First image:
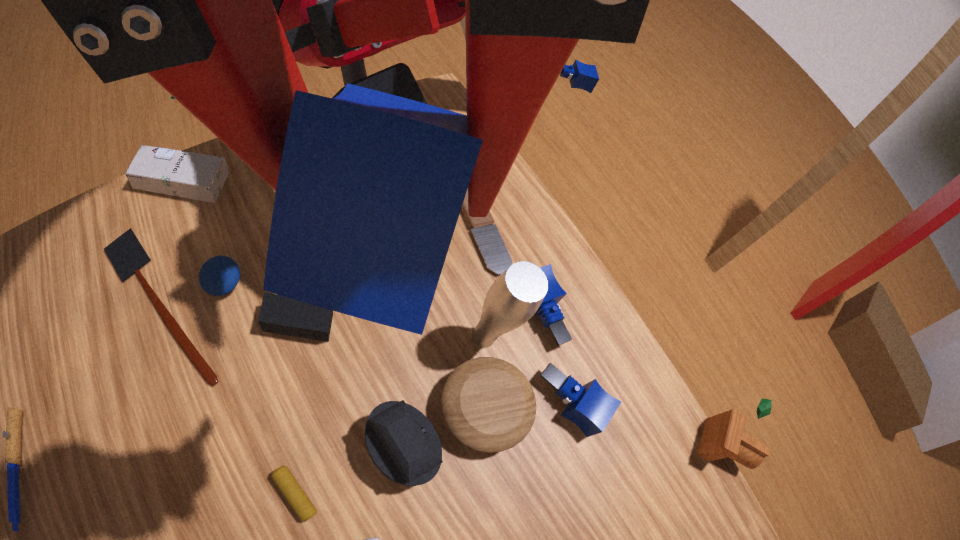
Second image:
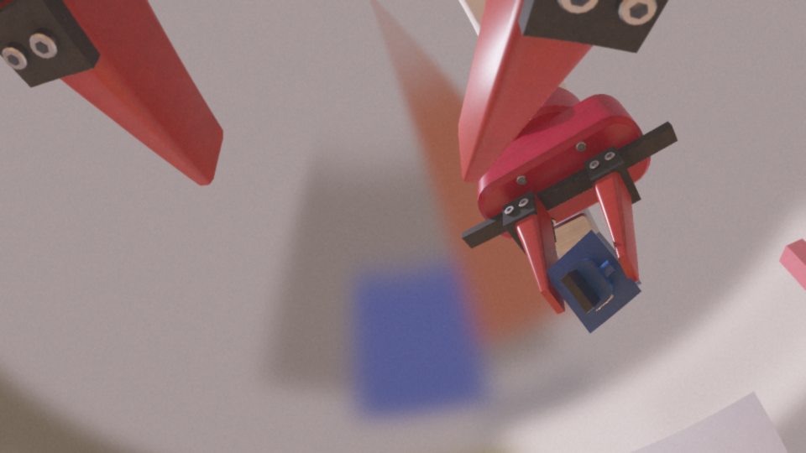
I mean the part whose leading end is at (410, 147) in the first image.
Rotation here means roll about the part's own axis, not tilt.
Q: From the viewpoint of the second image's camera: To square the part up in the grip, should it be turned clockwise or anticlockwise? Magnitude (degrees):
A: 17 degrees clockwise
